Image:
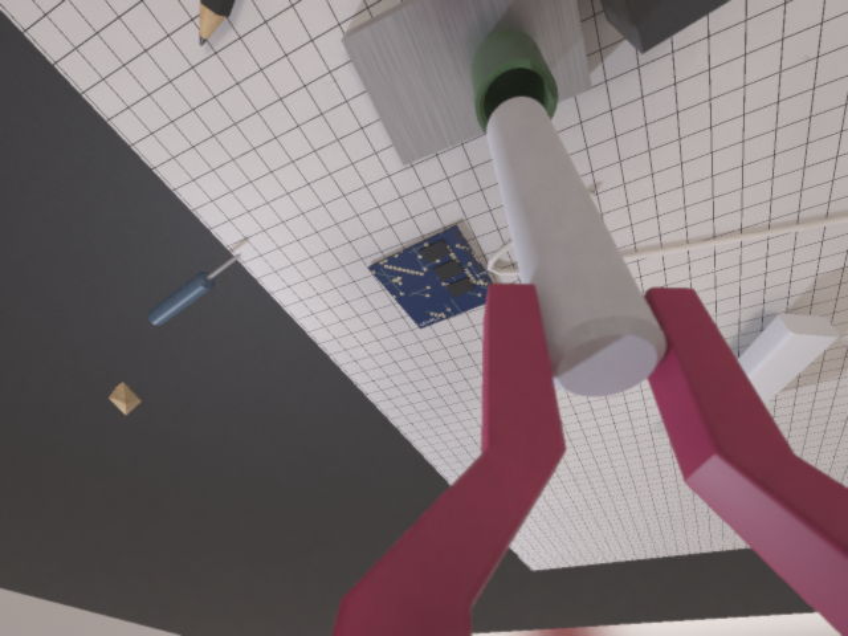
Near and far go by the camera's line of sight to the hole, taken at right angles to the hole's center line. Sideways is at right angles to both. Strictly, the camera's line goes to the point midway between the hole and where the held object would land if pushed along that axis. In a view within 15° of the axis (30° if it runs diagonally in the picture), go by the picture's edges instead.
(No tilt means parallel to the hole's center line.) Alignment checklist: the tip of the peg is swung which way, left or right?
left

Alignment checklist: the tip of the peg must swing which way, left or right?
right

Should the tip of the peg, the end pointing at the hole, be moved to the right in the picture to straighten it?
Yes

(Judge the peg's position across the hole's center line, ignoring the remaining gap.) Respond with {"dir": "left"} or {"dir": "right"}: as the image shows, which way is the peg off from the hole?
{"dir": "left"}

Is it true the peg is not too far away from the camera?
No

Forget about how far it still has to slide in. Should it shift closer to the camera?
Yes

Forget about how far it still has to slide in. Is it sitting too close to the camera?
No
